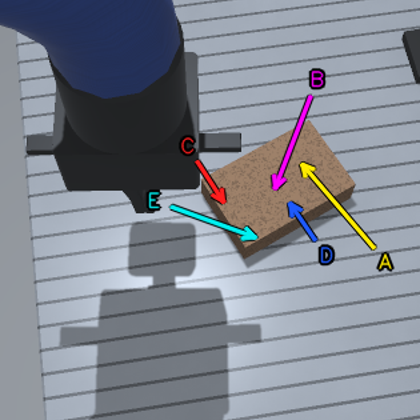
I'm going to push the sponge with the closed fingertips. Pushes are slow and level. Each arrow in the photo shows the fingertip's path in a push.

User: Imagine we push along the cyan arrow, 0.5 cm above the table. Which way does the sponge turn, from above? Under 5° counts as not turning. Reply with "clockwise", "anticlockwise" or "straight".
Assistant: anticlockwise

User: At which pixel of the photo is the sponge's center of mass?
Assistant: (277, 188)

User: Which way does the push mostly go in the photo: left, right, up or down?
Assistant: right

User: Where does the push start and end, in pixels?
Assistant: From (171, 207) to (254, 237)
